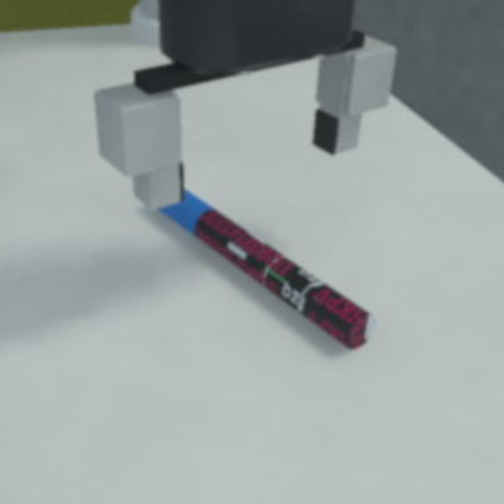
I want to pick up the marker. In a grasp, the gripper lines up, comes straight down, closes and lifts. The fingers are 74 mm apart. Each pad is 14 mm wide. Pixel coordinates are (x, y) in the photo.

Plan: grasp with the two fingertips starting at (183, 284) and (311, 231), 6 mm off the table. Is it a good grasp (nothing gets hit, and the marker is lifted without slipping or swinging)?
Yes.
